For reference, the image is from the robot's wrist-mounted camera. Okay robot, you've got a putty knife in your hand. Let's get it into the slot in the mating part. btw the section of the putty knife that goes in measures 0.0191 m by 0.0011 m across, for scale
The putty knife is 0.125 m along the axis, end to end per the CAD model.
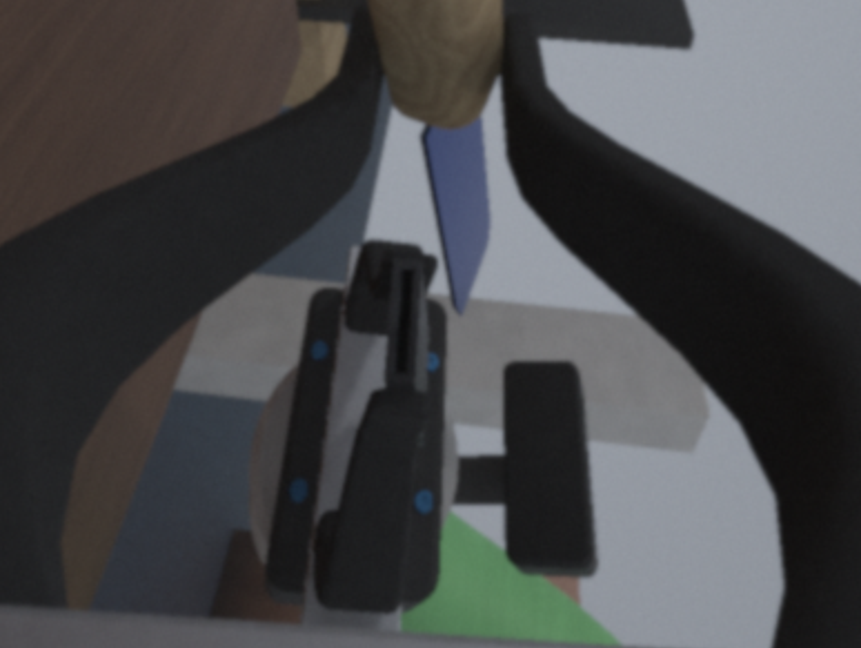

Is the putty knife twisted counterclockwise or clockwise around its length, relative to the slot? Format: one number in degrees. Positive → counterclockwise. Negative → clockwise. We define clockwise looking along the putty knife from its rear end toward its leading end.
-20
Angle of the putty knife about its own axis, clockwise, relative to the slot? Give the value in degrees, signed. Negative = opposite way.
20
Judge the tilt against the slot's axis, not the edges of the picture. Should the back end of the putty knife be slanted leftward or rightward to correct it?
It should be slanted rightward.
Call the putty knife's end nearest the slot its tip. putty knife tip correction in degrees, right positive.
-4
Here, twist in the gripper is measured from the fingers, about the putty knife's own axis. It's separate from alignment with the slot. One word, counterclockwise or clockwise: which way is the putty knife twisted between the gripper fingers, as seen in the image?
clockwise
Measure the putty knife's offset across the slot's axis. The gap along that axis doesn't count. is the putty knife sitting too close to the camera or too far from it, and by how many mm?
too far from the camera, 4.4 mm
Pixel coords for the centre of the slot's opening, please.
[403, 317]
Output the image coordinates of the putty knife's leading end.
[474, 278]
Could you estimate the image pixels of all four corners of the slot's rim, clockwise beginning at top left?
[402, 268], [412, 268], [405, 371], [394, 370]
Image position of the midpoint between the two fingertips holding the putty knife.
[443, 41]
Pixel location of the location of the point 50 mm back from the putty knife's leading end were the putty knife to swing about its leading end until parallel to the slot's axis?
[477, 151]
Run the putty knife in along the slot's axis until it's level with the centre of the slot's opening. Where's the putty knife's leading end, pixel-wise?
[474, 290]
